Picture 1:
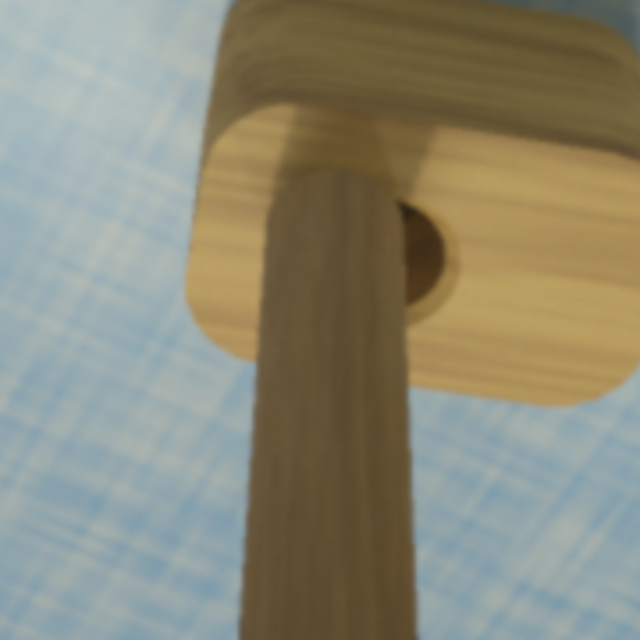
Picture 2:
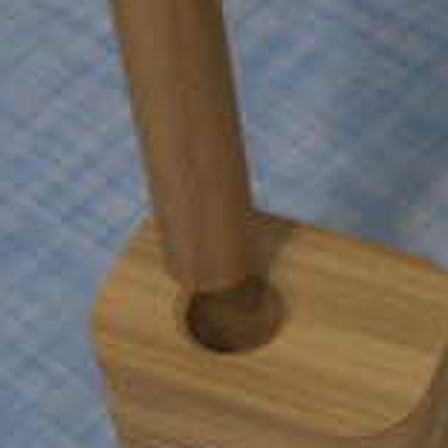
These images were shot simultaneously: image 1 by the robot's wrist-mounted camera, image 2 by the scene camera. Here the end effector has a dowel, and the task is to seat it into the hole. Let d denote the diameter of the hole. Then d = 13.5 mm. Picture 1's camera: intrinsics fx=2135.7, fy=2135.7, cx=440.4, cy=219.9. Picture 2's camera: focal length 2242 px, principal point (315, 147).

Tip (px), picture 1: (334, 229)
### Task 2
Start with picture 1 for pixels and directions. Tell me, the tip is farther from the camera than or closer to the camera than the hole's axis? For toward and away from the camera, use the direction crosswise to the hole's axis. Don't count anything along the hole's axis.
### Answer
Closer
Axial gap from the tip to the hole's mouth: 3.1 mm
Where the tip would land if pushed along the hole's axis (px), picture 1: (334, 212)
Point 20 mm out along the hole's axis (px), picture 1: (381, 382)
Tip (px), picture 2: (211, 253)
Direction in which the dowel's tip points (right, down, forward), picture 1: [-0.04, -0.52, 0.85]
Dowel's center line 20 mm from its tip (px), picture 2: (193, 154)
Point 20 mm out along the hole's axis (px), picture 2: (216, 209)
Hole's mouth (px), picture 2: (234, 306)
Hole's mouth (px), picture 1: (378, 263)
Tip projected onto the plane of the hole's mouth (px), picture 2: (214, 267)
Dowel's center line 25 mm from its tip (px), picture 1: (332, 382)
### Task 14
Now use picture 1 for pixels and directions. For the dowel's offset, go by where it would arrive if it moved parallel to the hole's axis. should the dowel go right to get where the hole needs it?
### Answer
yes
